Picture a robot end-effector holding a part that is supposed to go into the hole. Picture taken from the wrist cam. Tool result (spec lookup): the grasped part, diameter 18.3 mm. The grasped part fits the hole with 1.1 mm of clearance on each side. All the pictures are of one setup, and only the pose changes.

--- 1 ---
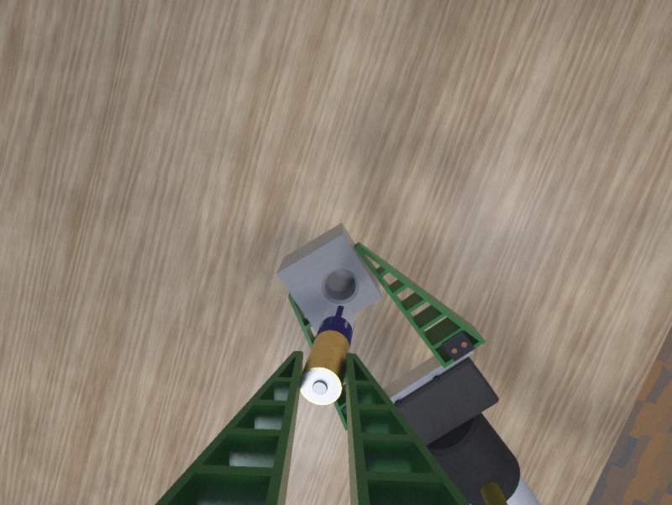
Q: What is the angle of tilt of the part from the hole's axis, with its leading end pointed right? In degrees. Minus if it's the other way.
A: 8
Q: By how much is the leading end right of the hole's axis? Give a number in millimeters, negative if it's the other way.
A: -2
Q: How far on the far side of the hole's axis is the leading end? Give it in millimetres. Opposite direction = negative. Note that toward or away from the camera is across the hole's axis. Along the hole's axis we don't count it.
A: 9
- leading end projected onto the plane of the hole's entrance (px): (338, 300)

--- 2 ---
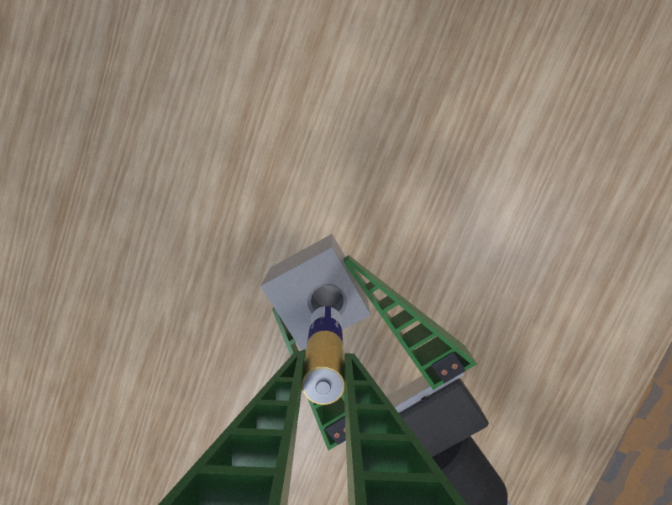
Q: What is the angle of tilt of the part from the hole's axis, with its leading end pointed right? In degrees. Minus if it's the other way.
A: 0
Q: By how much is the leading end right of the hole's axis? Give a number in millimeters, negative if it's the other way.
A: 0
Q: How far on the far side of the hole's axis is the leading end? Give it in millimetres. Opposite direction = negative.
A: 5
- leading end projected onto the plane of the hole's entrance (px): (326, 309)

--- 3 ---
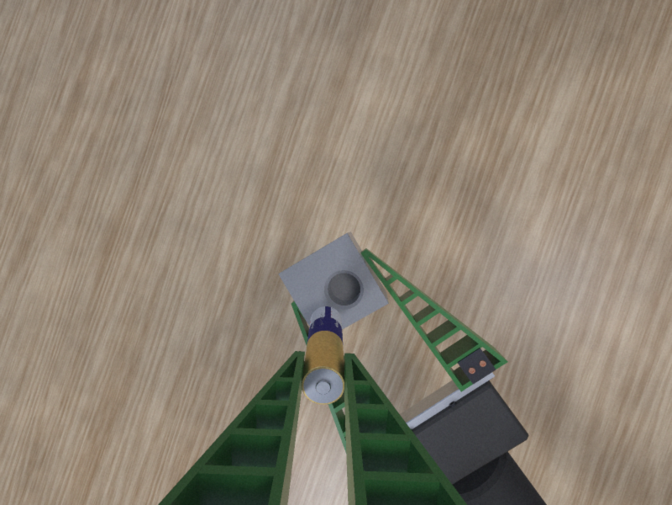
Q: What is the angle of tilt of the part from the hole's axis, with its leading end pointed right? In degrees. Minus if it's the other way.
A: -6
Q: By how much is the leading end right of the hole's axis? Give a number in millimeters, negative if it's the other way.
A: -9
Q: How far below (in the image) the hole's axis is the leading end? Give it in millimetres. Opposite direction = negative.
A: 15
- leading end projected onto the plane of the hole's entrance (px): (329, 314)

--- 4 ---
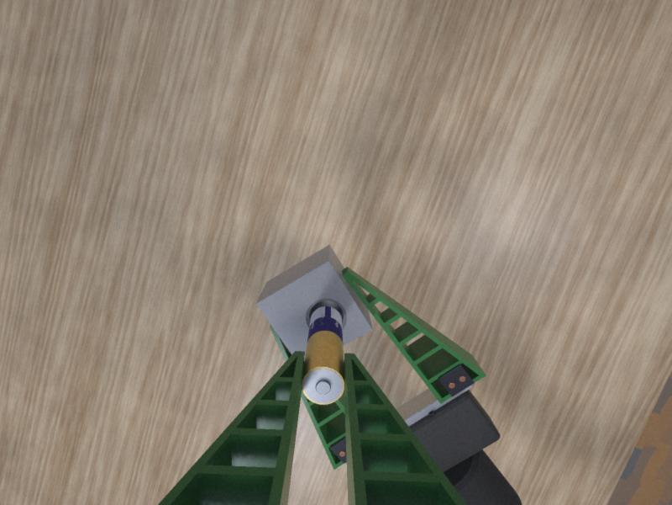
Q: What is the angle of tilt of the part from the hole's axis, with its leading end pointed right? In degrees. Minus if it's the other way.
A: 0
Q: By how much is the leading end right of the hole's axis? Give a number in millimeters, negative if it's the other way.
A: 0
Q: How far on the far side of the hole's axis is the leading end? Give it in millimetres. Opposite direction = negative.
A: 0
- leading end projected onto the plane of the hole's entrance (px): (326, 317)

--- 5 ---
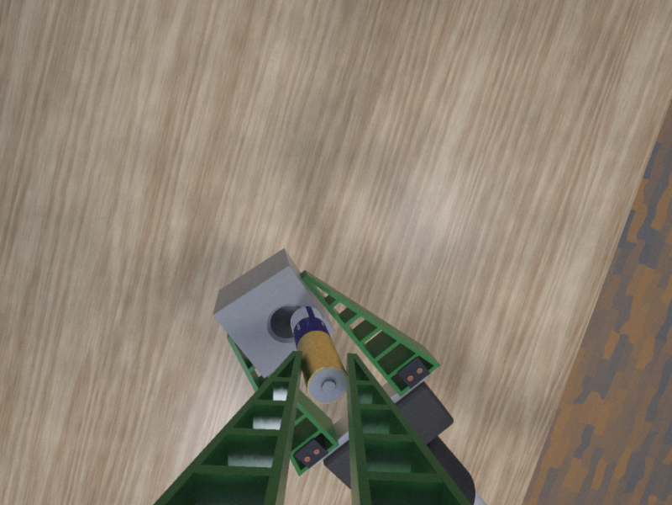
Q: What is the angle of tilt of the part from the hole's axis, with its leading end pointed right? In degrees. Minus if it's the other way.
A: -1
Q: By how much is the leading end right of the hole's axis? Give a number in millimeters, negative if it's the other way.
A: 10
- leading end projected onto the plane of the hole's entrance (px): (306, 320)
